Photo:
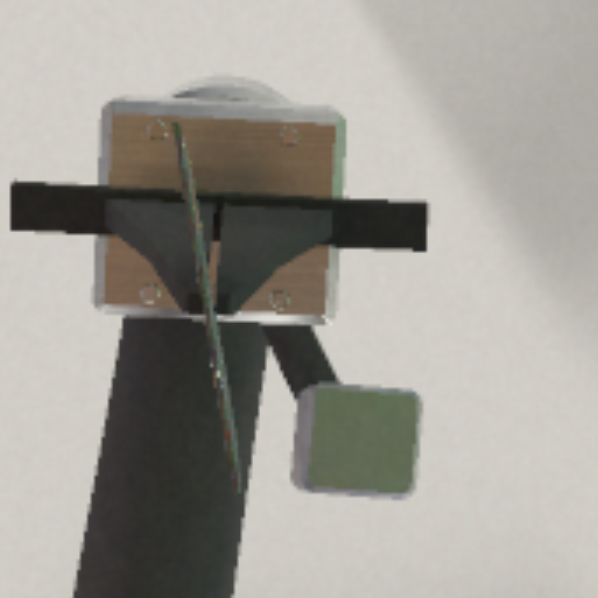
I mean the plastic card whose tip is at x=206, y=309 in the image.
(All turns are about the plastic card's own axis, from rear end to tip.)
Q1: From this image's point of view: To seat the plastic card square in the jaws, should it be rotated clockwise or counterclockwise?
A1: Clockwise
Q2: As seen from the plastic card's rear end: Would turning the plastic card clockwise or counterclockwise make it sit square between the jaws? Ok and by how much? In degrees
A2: Counterclockwise, 12 degrees
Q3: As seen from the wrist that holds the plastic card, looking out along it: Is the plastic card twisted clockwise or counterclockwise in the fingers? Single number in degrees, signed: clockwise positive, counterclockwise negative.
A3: 12
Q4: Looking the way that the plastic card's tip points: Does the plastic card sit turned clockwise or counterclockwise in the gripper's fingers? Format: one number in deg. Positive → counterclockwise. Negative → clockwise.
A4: -12
